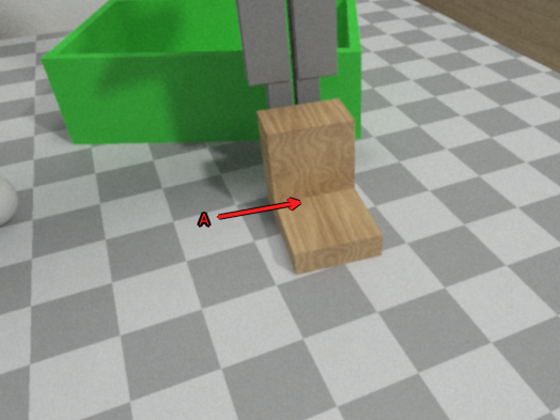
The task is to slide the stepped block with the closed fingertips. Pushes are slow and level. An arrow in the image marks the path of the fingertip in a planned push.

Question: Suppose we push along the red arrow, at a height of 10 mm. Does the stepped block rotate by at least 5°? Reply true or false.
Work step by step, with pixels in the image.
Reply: The push goes from (219, 216) to (298, 202).
In the image, it goes mostly right.
The center of mass is at (313, 180). Projected to the push's height, it's at (314, 199).
The push's line passes through the center of mass.
Pushing right, through the center of mass, slides it with almost no turn.
Answer: false
